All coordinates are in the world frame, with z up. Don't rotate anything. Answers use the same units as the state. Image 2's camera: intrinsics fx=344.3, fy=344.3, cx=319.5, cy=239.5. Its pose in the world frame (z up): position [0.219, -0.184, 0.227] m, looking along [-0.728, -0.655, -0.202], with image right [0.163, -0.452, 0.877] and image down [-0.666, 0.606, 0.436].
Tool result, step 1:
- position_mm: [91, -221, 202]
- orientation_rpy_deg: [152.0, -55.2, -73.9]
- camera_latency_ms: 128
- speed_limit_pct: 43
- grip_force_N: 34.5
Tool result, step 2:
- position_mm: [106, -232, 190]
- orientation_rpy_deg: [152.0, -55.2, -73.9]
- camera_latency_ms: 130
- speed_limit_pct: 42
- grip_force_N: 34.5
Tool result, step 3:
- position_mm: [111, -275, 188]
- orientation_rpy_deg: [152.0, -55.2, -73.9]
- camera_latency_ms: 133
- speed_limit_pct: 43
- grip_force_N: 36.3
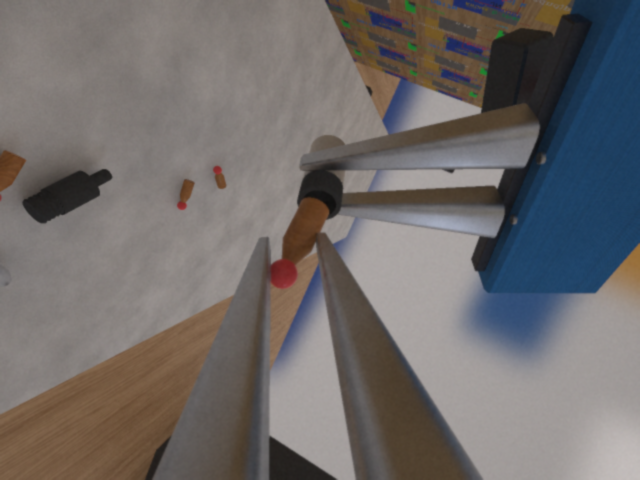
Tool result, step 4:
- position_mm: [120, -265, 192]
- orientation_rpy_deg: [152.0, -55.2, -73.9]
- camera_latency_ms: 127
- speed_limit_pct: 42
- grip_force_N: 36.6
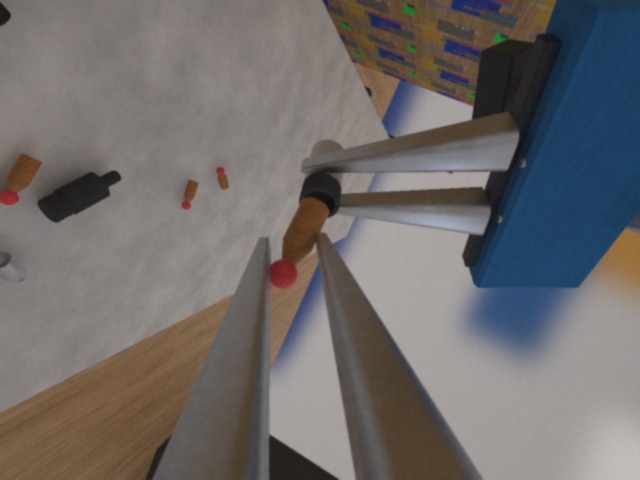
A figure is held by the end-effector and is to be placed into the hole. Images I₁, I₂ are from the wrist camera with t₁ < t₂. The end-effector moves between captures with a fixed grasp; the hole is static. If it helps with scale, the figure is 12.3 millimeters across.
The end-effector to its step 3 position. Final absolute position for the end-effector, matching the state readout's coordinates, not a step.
[111, -275, 188]

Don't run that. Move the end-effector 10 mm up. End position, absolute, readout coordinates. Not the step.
[120, -265, 202]
